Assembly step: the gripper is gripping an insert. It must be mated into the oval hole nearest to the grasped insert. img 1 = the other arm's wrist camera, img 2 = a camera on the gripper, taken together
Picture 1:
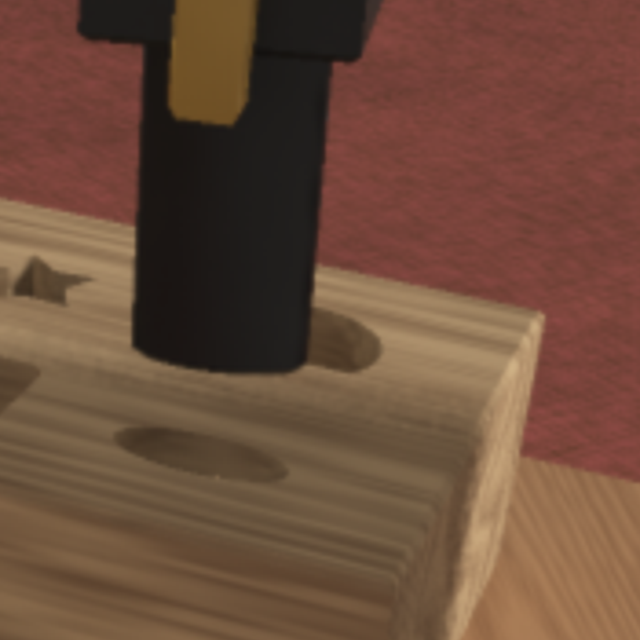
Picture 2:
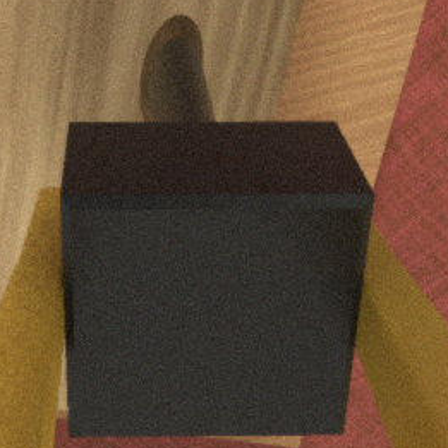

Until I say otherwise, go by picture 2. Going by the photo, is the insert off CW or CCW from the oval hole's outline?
It's off 9° CCW.

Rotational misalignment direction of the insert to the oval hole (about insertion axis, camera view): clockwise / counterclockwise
counterclockwise

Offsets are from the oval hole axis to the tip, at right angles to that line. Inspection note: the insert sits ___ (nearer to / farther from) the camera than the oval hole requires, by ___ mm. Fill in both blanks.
Nearer to, 0.8 mm

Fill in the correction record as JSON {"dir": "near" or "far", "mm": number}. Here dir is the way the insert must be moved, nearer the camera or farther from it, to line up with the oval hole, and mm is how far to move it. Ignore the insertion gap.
{"dir": "far", "mm": 0.8}

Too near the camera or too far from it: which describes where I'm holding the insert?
Too near the camera.

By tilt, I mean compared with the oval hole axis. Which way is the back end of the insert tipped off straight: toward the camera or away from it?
The back end is tipped away from the camera.
